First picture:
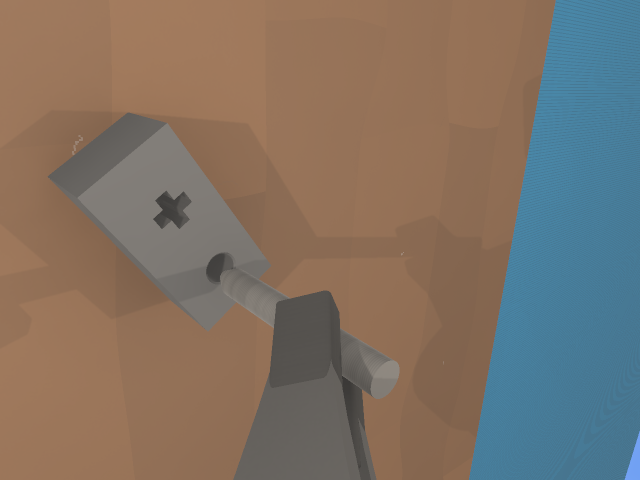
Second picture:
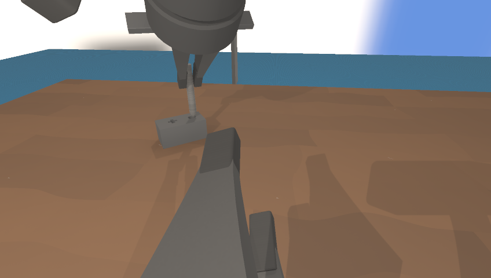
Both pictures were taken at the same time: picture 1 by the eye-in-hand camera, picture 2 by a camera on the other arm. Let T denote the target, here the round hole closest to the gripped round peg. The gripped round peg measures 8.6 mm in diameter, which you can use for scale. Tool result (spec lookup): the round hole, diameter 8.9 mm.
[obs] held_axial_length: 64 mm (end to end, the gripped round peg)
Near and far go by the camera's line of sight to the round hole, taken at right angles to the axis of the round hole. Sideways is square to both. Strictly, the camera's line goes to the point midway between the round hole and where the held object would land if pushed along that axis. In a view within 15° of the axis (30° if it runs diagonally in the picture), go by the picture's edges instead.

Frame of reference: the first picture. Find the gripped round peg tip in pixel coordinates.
(225, 276)
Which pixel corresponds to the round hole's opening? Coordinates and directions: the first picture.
(221, 268)
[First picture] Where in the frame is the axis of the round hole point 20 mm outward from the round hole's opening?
(259, 292)
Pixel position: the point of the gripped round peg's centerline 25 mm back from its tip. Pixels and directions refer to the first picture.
(275, 308)
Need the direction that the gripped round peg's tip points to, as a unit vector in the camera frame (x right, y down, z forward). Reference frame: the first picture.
[-0.65, -0.28, 0.71]
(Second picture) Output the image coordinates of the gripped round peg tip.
(193, 115)
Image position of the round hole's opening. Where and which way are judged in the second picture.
(191, 117)
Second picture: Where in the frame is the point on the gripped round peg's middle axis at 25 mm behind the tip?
(191, 97)
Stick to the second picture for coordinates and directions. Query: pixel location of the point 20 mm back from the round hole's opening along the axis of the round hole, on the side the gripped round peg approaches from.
(190, 102)
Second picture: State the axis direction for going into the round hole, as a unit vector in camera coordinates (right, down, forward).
[0.00, 0.86, 0.50]
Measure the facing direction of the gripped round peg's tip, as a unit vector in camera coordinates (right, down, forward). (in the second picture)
[0.00, 0.86, 0.50]
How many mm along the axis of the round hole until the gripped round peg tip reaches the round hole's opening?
2 mm
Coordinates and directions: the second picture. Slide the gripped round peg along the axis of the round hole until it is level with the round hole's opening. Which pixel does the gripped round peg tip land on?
(193, 116)
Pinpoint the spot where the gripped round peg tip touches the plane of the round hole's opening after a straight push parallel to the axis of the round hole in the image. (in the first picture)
(223, 274)
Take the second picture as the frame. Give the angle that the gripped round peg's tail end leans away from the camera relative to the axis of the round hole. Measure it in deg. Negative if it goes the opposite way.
0
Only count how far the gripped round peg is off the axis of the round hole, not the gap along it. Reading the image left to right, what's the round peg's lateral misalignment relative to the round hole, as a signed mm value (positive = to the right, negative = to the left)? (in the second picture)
+2 mm
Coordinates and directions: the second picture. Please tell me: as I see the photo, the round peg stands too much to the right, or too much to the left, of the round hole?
Too much to the right
